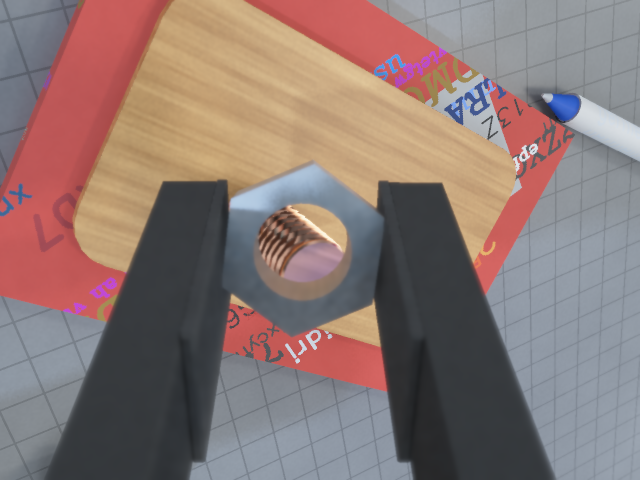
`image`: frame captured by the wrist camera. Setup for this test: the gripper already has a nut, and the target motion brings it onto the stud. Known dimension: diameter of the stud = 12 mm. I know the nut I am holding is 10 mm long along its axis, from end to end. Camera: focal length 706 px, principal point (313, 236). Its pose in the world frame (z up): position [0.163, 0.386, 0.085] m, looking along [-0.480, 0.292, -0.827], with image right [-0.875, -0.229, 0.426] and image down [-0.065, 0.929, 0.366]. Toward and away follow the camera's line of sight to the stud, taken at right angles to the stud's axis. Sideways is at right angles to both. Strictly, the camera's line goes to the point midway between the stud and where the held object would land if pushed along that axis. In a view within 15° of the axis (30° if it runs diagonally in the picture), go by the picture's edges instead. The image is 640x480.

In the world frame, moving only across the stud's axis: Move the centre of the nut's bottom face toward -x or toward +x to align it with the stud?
-x
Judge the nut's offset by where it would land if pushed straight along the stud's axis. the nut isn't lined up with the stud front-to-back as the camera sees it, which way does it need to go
back, away from the camera
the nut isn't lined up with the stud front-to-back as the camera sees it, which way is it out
forward, toward the camera
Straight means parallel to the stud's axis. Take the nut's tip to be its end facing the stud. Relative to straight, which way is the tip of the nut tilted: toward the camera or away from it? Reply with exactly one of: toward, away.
away
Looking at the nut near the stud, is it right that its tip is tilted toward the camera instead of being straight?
No
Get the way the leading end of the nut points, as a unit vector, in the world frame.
[-0.45, 0.14, -0.88]
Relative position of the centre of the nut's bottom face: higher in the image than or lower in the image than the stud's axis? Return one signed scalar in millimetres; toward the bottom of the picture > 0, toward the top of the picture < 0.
-3
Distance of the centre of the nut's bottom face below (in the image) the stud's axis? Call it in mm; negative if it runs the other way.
-3
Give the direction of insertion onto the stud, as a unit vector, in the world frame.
[0.00, 0.00, -1.00]
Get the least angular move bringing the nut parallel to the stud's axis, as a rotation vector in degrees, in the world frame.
[-8, -27, 0]
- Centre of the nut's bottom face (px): (302, 238)
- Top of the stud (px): (315, 275)
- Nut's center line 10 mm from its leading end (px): (302, 252)
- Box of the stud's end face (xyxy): [281, 240, 348, 308]
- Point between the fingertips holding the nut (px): (302, 233)
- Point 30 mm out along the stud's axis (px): (423, 378)
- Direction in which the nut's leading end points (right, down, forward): [-0.01, -0.16, 0.99]
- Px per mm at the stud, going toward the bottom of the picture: 6.5
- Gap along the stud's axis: 6 mm
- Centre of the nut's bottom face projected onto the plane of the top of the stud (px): (285, 223)
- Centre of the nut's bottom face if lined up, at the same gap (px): (333, 292)
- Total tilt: 28°
